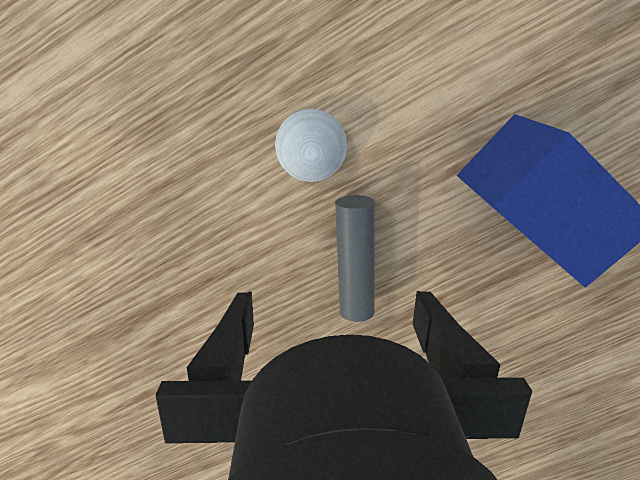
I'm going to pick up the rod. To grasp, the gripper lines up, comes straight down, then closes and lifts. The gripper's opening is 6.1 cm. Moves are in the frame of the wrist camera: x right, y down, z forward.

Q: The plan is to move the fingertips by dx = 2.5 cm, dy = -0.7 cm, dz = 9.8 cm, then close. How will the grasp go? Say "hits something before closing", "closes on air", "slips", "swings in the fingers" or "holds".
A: holds
